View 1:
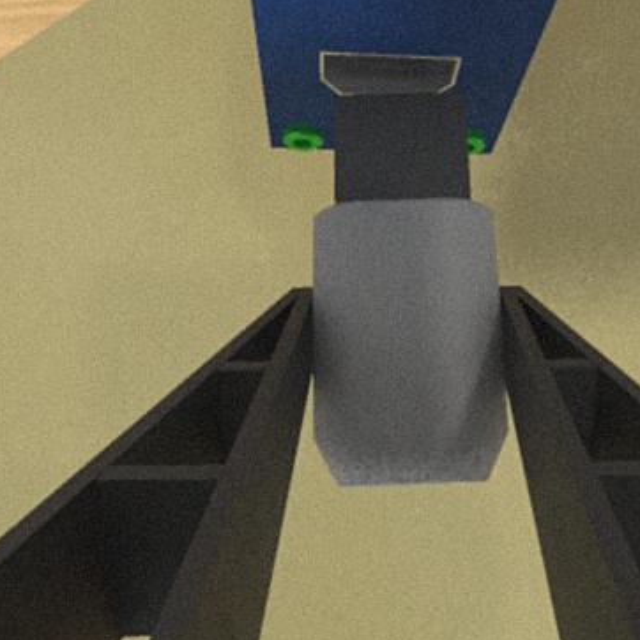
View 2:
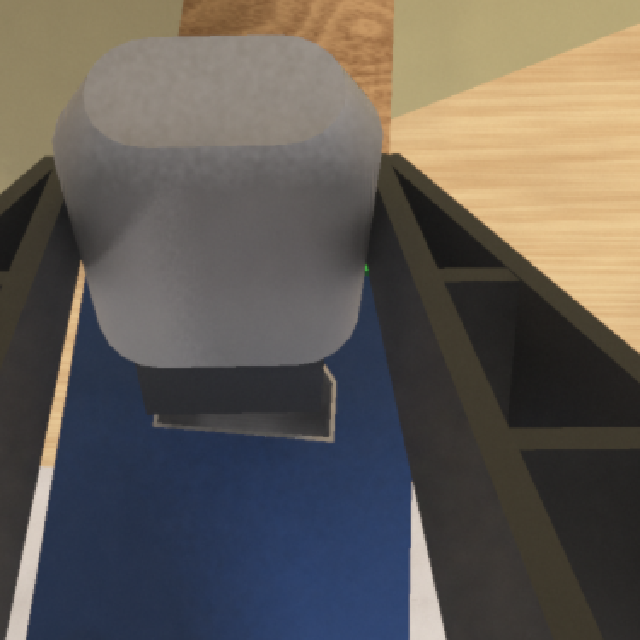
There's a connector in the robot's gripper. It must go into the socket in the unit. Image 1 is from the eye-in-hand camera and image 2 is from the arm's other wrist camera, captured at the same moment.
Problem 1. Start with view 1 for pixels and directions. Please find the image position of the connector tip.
[399, 109]
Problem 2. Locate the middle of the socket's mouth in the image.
[388, 76]
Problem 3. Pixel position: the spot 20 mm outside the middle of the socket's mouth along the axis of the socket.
[390, 204]
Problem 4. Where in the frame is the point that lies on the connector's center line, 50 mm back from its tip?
[412, 472]
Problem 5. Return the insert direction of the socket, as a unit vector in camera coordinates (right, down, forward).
[-0.02, -0.95, 0.31]
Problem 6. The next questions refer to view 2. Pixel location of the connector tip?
[232, 371]
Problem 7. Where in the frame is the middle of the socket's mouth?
[247, 385]
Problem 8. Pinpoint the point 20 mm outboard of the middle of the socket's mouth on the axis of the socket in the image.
[246, 315]
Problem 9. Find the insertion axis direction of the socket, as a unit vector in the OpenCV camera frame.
[0.01, 0.50, 0.86]
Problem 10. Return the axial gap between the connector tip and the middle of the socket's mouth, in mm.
5.5 mm
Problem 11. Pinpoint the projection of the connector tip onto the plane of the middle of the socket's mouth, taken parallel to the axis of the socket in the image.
[233, 389]
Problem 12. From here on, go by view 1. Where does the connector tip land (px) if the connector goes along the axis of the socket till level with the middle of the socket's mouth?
[398, 75]
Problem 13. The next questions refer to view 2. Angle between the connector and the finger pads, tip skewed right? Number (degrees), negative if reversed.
2
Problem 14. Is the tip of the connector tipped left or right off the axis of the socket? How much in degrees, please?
right, 1°
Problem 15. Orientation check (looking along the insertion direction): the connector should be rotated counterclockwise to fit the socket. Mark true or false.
False
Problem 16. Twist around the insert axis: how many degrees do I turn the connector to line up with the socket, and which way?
6°, clockwise
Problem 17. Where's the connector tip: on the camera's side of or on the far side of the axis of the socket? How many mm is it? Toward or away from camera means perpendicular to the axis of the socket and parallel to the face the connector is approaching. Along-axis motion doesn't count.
camera's side, 0.4 mm
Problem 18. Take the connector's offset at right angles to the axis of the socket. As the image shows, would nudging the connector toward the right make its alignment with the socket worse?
No
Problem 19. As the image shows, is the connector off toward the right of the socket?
No
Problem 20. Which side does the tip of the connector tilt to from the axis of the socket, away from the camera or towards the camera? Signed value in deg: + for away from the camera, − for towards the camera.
-2
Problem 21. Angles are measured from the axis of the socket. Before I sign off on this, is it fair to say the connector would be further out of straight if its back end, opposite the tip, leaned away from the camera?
Yes
